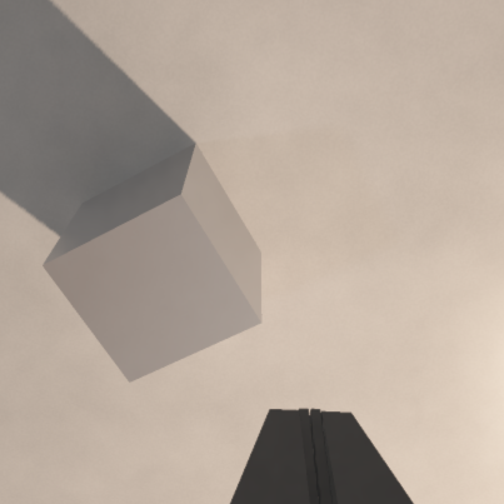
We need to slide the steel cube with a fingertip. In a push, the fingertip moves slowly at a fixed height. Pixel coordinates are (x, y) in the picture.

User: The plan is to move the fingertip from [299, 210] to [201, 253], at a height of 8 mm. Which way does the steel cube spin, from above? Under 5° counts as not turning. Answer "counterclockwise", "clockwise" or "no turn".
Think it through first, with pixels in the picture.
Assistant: In the picture, it goes mostly left.
The center of mass is at [164, 258]. Projected to the push's height, it's at [169, 238].
The push's line passes below the center of mass.
Pushing left, below the center of mass, turns it clockwise.
Answer: clockwise
